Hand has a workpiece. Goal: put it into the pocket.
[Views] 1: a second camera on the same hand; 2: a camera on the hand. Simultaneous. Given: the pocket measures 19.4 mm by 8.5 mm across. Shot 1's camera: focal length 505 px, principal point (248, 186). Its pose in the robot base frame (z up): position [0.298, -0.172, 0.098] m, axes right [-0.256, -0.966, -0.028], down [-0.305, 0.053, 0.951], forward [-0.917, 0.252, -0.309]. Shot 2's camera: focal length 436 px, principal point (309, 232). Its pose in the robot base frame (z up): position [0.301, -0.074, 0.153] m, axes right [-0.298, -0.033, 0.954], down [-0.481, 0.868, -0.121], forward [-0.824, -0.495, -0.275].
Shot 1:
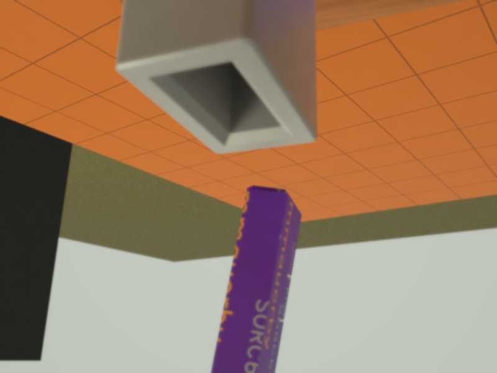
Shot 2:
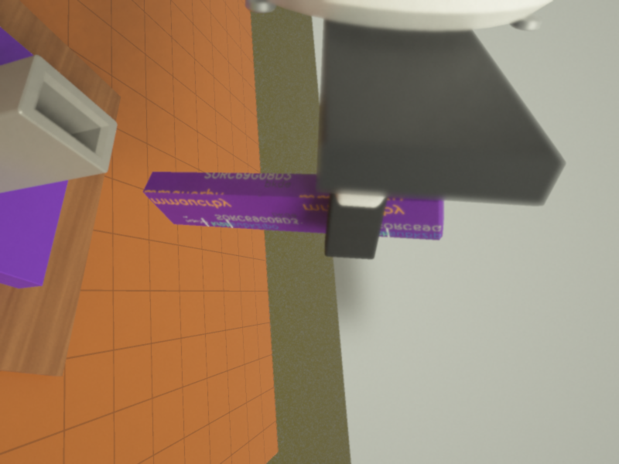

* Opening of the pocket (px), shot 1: (229, 111)
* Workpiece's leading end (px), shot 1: (277, 198)
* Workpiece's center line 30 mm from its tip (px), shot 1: (249, 351)
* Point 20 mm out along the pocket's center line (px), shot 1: (222, 259)
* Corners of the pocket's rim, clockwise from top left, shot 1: (164, 81), (229, 69), (282, 135), (229, 142)
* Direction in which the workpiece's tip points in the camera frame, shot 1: [0.19, -0.96, 0.22]
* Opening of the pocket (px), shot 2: (75, 117)
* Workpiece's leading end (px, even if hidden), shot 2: (161, 198)
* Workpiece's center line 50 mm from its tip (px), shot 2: (305, 204)
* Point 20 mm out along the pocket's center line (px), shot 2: (140, 102)
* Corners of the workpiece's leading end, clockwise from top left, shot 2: (150, 175), (177, 205), (171, 220), (143, 191)
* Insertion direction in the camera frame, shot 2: [-0.95, 0.12, 0.27]
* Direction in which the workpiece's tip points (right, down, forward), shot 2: [-0.95, -0.06, 0.32]
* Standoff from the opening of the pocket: 1.1 mm
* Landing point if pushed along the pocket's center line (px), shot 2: (158, 199)
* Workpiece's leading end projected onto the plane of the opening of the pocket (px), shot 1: (277, 192)
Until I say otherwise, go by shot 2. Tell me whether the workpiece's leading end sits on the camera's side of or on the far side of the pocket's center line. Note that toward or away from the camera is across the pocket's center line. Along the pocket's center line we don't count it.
Far side
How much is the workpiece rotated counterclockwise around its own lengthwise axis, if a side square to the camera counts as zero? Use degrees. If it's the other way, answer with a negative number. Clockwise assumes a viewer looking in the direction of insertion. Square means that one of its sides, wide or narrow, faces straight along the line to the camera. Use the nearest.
-33
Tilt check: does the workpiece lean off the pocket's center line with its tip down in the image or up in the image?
Up
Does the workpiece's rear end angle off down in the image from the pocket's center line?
Yes
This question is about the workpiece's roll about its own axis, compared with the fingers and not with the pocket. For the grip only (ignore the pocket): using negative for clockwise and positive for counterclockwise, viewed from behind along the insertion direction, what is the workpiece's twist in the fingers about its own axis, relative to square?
16°
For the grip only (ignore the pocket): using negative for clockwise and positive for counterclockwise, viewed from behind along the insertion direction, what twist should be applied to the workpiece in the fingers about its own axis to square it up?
-16°
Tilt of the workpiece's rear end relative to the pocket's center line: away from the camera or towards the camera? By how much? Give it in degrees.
Towards, 5°
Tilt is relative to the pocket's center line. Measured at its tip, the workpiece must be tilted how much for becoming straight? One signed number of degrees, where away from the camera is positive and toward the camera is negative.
-5°
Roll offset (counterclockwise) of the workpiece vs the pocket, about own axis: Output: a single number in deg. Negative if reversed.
-9
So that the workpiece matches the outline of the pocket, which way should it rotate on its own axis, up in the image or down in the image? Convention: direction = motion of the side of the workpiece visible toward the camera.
Down
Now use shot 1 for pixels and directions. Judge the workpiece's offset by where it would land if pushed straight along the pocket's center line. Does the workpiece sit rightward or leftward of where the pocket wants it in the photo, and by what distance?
Rightward, 8.1 mm
